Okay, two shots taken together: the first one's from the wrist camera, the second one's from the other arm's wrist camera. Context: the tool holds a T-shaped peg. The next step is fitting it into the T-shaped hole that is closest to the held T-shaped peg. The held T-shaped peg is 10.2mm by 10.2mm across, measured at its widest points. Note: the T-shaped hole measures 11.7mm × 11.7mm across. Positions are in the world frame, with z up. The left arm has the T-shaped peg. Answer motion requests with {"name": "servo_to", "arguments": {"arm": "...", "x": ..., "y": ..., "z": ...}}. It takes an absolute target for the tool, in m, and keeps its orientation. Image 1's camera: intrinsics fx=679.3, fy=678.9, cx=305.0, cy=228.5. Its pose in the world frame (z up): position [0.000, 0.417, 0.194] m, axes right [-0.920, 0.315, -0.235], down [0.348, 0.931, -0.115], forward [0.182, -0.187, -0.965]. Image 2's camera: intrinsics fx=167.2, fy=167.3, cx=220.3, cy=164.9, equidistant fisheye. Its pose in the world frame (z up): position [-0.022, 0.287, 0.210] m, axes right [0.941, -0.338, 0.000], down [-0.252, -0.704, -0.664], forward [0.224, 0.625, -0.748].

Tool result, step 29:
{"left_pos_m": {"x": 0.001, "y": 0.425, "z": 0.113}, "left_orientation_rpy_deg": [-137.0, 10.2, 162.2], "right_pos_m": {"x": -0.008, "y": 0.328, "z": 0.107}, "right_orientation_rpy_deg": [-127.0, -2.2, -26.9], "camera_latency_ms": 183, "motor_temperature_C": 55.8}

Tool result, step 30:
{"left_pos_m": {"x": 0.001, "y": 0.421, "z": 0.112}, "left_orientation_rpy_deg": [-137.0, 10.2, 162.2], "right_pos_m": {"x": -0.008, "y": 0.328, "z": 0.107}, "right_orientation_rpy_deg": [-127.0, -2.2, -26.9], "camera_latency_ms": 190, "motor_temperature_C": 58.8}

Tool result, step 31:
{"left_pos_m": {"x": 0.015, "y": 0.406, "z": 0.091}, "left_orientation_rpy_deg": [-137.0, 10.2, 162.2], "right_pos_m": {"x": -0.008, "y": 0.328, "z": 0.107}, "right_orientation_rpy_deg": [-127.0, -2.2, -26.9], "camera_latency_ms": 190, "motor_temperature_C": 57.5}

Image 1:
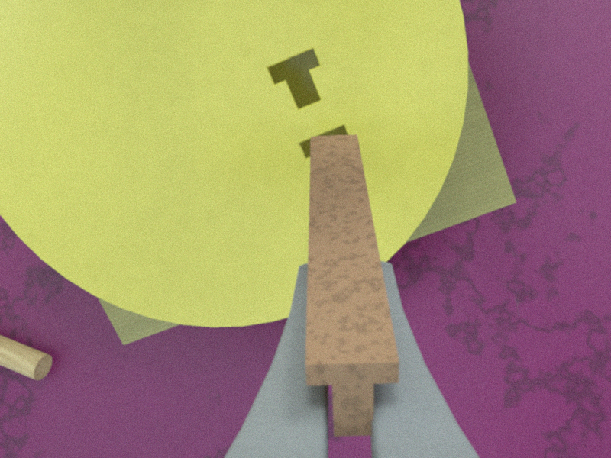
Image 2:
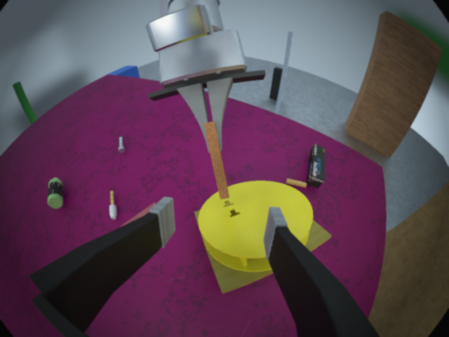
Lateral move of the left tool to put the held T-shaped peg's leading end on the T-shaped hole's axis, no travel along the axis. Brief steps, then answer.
Now at {"x": 0.015, "y": 0.406, "z": 0.091}
Move by {"x": 0.002, "y": 0.001, "z": -0.001}
x: 0.015 + 0.002 = 0.017
y: 0.406 + 0.001 = 0.407
z: 0.091 - 0.001 = 0.090
=> {"name": "servo_to", "arguments": {"arm": "left", "x": 0.017, "y": 0.407, "z": 0.090}}

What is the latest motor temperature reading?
57.5 C
